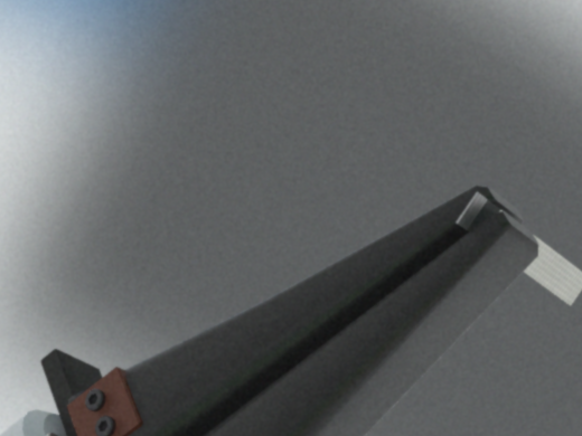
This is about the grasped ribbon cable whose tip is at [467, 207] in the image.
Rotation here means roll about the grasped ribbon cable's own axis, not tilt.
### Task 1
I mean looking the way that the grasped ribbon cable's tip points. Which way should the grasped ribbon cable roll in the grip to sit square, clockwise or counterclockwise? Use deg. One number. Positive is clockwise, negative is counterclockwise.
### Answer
-22.0
